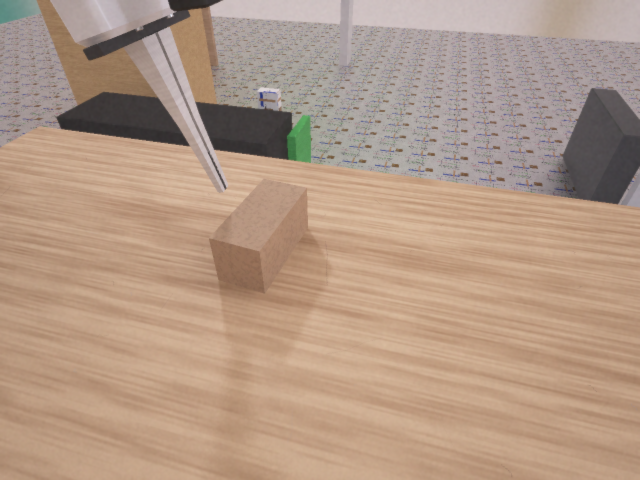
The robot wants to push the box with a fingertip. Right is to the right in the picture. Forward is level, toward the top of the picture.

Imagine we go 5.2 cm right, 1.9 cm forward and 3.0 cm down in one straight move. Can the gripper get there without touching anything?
No
